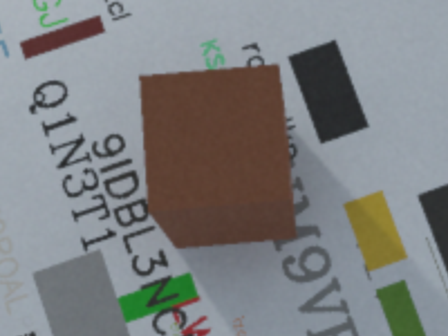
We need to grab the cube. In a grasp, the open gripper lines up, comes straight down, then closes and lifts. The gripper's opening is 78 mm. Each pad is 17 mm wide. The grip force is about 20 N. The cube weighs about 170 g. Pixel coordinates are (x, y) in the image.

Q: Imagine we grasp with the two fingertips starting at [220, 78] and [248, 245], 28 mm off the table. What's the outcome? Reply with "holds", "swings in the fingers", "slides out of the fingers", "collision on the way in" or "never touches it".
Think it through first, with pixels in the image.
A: Way in: clear.
The fingers overlap it by 30 mm from their tips.
Width at the pads: 58 mm
Once gripped, the pads press on it about 5° from head-on.
Weight: about 170 g
Center of mass: [223, 163], 5 mm horizontally from the middle of where it's gripped
The pads can hold that.
Answer: holds
